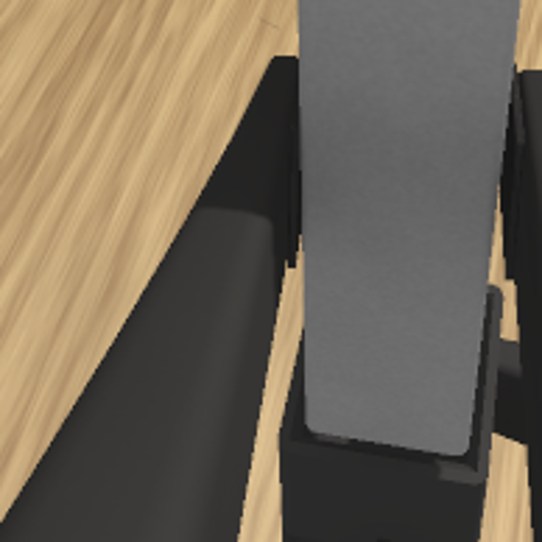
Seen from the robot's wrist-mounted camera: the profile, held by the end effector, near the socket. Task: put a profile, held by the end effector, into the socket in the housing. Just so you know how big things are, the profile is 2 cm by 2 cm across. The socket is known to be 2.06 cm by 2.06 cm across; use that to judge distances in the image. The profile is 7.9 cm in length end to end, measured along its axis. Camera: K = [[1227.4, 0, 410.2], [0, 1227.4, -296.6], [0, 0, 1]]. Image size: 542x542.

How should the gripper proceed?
Move the profile 2 mm away from the camera. Then push it straight in.
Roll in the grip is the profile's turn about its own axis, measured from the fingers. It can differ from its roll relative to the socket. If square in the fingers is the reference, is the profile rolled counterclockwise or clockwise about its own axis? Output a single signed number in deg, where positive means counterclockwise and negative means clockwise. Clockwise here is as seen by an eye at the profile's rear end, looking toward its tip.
-6
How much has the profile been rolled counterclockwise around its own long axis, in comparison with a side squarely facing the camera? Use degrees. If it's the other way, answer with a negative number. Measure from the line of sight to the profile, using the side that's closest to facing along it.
-6
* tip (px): (397, 362)
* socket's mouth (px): (396, 363)
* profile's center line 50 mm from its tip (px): (411, 98)
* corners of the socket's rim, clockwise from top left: (334, 277), (483, 301), (467, 459), (301, 431)
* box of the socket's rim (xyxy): [301, 277, 483, 459]
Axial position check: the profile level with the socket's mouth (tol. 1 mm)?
no
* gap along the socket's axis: 3 mm
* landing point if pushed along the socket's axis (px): (396, 377)
